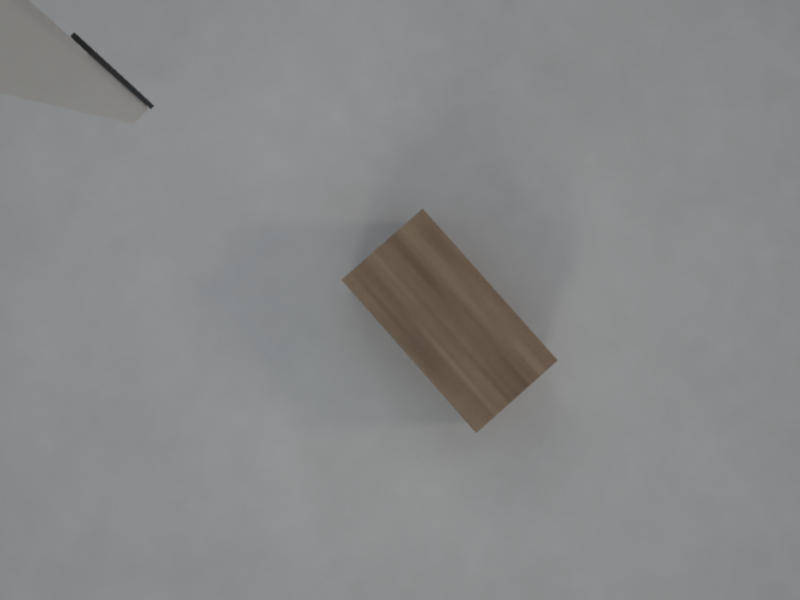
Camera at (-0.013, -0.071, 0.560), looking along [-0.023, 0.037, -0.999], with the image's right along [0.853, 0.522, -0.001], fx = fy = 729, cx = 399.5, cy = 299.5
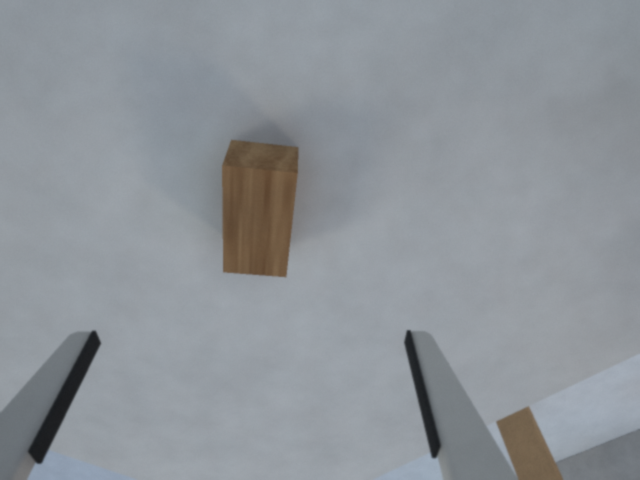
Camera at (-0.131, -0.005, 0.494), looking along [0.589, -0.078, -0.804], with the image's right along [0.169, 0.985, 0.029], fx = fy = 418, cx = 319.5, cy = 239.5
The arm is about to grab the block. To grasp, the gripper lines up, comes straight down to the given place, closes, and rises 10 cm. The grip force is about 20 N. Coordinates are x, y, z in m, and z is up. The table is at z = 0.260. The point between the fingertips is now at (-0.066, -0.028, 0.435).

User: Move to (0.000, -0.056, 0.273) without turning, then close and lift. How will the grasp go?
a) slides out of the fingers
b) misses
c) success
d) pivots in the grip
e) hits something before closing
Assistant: c
